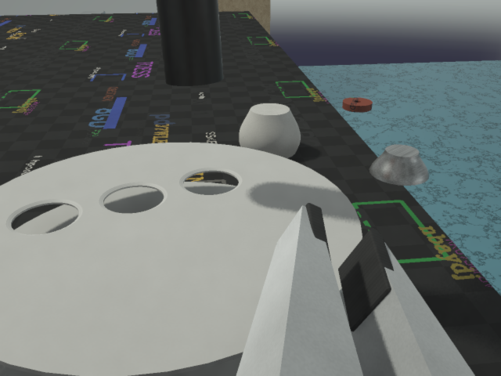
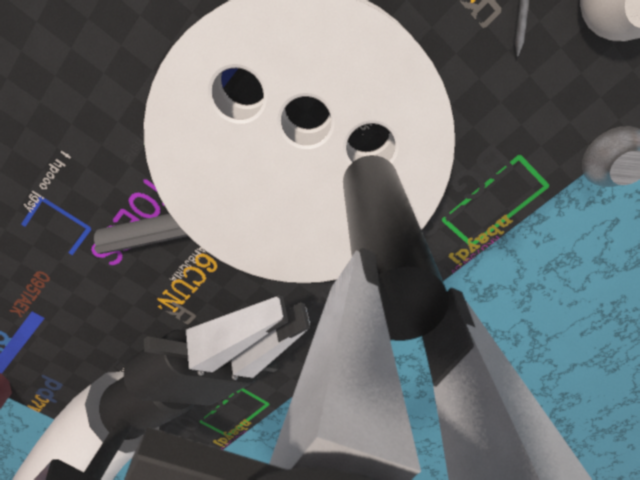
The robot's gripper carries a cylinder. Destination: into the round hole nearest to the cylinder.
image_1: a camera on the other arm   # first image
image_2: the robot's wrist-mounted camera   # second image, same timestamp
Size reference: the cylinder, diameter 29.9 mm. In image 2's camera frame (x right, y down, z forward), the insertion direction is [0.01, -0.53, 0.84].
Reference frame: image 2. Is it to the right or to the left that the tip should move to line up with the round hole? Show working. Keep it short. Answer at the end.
Tip at (370, 181), round hole at (370, 147)
Gap along the axis ≈ 58.5 mm
Pushed straight in, it lands at (363, 142)
Its miss has a component of 6.3 px to the left
Scale that way ≈ 1.57 px/mm
Offset = 6.3 / 1.57 = 4.0 mm
=> Right
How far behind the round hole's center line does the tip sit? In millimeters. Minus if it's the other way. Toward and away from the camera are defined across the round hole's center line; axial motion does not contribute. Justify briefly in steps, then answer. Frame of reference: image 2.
Image 2: tip at (370, 181), round hole at (370, 147)
Image 1: tip at (194, 80), round hole at (210, 180)
Let g be the gap along the axis, d the offset away from image 2's camera, and s the offset to the right in image 2
s ≈ -4.0 mm
In image 2 it looks 17.6 mm out along the axis: 0.37 g + 0.93 d + 0.02 s = 17.6
In image 1 it looks 52.2 mm out along the axis: 0.9 g - 0.24 d + 0.36 s = 52.2
Solving: g = 58.5 mm, d = -4.3 mm
=> -4.3
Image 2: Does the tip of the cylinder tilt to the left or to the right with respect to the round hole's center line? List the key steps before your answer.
Tip at (370, 181)
50 mm back along its center line: (381, 222)
If it were straight, that would be at (378, 230)
The difference has a component of 3.6 px to the right
At about 2.25 px/mm, that's 3.6 / 2.25 = 1.6 mm
Its back end leans asin(1.6 / 50) = 2° that way, so its tip points to the left
=> Left
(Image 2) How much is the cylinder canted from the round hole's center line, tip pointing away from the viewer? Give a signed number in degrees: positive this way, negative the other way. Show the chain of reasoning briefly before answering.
If it were straight, the cylinder would be seen about 26° from end-on
It's seen about 22° from end-on
Its back end leans 26 - 22 = 4° toward the viewer, so its tip points away from the viewer
=> 4
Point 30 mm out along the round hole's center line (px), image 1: (208, 131)
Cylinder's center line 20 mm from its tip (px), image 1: (190, 40)
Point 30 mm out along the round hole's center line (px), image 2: (374, 166)
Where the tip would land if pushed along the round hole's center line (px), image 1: (200, 181)
